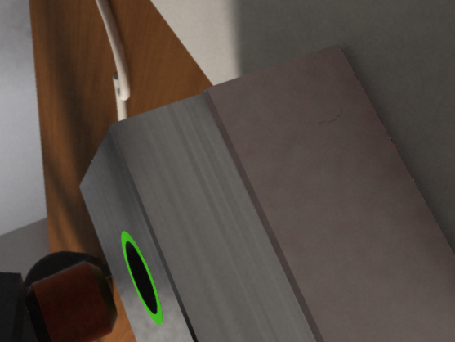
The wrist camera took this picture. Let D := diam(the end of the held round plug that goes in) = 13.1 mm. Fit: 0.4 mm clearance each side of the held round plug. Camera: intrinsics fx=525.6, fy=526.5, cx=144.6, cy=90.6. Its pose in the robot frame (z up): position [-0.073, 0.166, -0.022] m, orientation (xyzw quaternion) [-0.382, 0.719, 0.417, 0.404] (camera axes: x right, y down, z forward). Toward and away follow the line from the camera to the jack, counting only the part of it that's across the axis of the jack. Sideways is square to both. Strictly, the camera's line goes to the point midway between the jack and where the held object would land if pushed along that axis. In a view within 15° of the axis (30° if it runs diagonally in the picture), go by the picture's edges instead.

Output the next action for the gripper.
It's lined up and straight, so slide it straight in.

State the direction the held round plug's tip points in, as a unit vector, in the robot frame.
[0.00, 0.00, -1.00]

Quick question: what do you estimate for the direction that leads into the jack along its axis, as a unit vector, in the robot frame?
[0.00, 0.00, -1.00]

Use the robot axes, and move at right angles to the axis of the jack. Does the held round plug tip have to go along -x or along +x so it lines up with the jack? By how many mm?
0.0 mm
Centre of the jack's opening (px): [140, 276]
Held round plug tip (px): [107, 292]
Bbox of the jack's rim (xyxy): [125, 241, 157, 313]
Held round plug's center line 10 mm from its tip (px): [54, 315]
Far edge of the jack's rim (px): [134, 279]
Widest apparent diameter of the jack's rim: 78 px
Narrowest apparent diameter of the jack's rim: 15 px
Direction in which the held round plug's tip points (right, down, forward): [0.90, -0.29, 0.32]
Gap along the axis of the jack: 6.7 mm
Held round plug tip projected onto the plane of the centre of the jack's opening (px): [140, 276]
